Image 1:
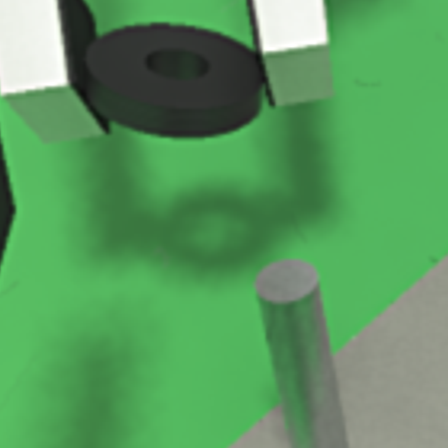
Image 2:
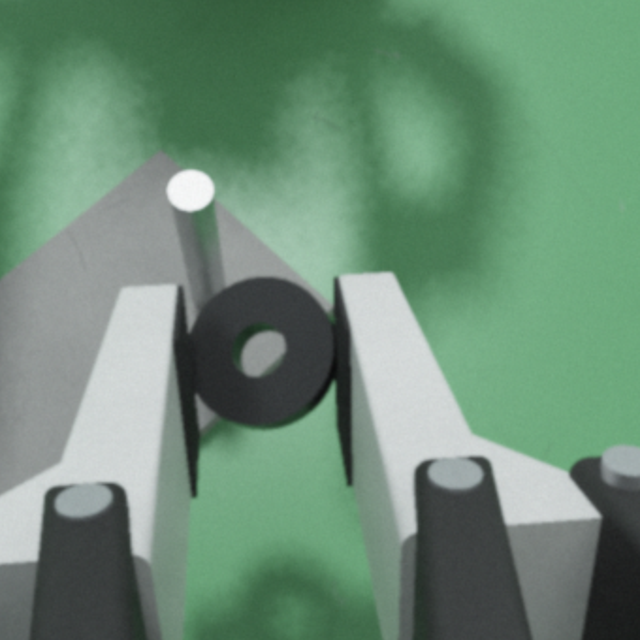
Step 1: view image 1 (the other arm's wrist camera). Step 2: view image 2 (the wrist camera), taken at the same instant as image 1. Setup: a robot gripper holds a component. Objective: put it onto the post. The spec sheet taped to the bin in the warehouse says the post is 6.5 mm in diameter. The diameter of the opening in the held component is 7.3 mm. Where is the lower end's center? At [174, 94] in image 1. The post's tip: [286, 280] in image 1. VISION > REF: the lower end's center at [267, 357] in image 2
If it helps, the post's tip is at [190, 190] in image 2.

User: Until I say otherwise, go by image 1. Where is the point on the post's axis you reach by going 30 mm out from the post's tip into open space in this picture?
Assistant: [238, 36]
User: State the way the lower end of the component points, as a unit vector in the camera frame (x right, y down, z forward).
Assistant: [-0.19, 0.85, 0.49]
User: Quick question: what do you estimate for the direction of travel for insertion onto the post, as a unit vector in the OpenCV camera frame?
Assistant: [0.06, 0.78, 0.62]
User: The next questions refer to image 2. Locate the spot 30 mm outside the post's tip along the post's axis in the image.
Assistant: [165, 53]
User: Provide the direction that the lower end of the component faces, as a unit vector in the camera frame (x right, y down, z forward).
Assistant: [0.21, 0.20, 0.96]
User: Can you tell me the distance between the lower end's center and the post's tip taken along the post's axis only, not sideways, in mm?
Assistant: 4.7
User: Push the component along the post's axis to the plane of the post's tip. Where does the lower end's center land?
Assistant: [268, 370]
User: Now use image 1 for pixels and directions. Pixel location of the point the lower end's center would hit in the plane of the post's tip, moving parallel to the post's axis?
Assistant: [182, 127]
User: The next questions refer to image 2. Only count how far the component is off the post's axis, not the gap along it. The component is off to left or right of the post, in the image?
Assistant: Right
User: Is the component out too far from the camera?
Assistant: No
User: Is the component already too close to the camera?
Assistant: Yes
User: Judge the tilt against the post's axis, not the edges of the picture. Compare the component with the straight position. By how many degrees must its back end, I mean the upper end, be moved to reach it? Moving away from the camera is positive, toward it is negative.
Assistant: +4°
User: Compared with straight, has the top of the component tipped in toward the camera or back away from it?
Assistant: It has tipped 4 degrees in toward the camera.
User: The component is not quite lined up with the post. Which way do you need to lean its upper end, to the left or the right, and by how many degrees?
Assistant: To the right, 16°
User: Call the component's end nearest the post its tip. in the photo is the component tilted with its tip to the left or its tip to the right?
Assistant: right
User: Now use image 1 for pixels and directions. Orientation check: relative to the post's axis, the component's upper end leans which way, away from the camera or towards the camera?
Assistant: away
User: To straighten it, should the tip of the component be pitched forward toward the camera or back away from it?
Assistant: The tip should be pitched back away from the camera.
